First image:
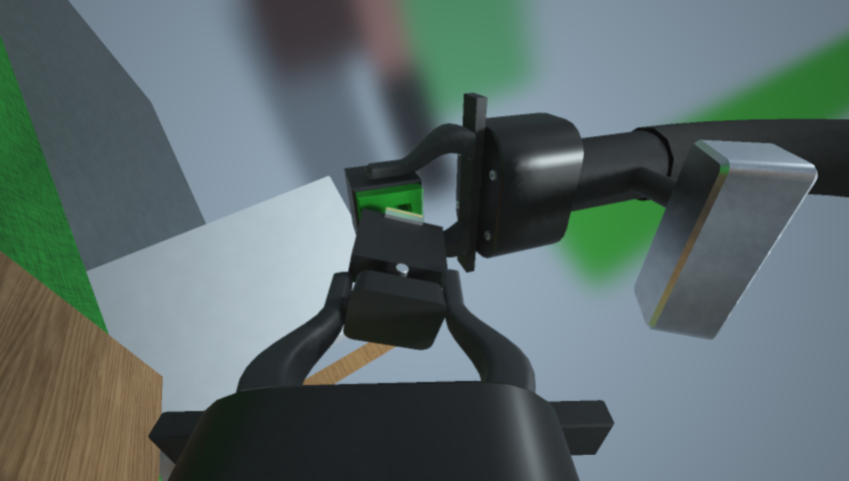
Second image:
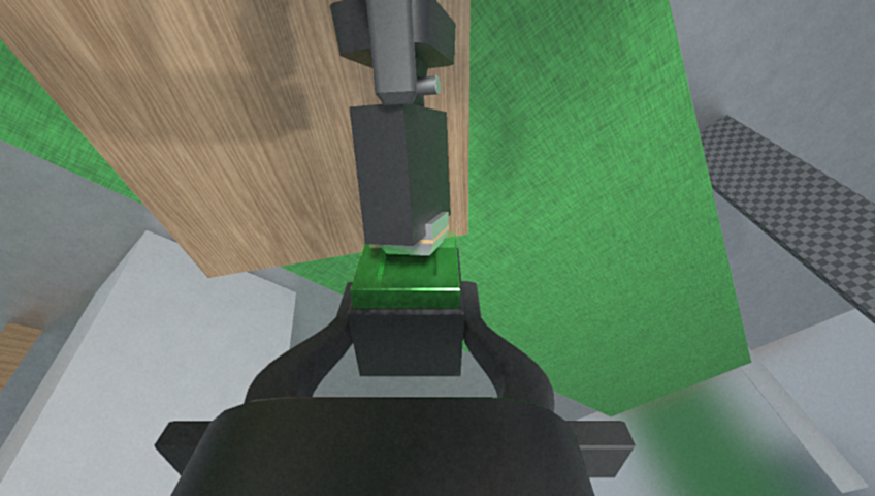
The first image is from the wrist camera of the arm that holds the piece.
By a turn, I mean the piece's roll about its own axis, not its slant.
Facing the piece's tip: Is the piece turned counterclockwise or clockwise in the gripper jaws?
counterclockwise
